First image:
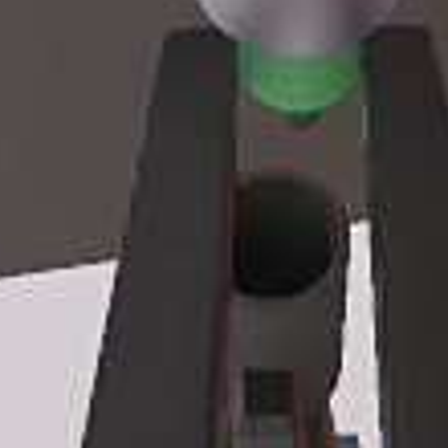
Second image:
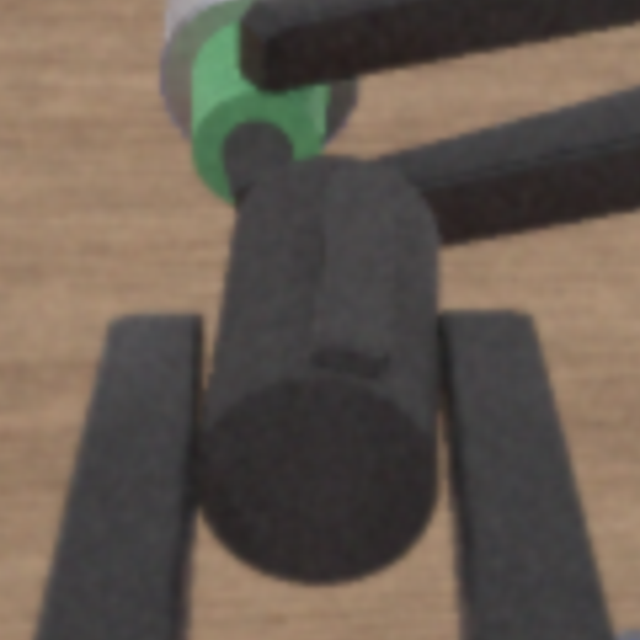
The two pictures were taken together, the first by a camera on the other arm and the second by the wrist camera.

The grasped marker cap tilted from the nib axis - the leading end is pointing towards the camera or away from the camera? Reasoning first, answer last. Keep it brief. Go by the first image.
Leading end at [271, 237]
30 mm back along its center line: [272, 343]
If it were straight, that would be at [275, 354]
The difference has a component of 10.6 px away from the camera
At about 7.83 px/mm, that's 10.6 / 7.83 = 1.4 mm
Its rear end leans asin(1.4 / 30) = 3° that way, so its leading end points towards the camera
Answer: towards

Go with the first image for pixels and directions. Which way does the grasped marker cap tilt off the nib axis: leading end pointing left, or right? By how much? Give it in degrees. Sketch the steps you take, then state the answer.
Leading end at [271, 237]
30 mm back along its center line: [272, 343]
If it were straight, that would be at [275, 354]
The difference has a component of 3.1 px left
At about 8.42 px/mm, that's 3.1 / 8.42 = 0.4 mm
Its rear end leans asin(0.4 / 30) = 1° that way, so its leading end points right
Answer: 1° right

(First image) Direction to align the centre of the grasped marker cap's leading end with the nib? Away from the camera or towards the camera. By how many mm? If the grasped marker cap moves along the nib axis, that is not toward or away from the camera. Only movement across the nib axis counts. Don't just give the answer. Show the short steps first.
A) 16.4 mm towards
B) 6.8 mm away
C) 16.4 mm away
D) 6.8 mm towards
The first image: leading end at [271, 237], nib at [300, 114]
The second image: leading end at [335, 246], nib at [255, 203]
Let g be the gap along the axis, d the offset away from the first image's camera, and s the offset to the right in the first image
s ≈ -3.3 mm
In the first image it looks 13.1 mm out along the axis: 0.51 g - 0.86 d - 0.01 s = 13.1
In the second image it looks 6.7 mm across the axis (right is positive): -1.0 d + 0.04 s = 6.7
Solving: g = 14.1 mm, d = -6.8 mm
Answer: B

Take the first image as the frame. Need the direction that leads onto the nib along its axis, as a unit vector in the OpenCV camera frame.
[0.06, -0.60, -0.80]

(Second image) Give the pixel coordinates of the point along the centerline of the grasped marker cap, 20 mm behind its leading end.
[325, 370]

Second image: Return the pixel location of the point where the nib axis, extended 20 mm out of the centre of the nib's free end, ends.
[250, 318]

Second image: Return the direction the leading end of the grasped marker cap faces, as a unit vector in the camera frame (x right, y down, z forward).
[-0.02, -0.44, 0.90]

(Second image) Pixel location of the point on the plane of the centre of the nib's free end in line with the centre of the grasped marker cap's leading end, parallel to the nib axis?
[334, 170]

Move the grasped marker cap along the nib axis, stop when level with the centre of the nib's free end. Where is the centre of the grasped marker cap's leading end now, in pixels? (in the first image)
[269, 173]

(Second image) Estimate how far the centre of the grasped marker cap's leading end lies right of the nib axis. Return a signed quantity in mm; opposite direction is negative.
+6.8

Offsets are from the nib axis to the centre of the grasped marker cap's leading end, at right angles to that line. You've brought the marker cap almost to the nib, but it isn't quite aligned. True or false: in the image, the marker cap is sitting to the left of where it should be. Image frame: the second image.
False
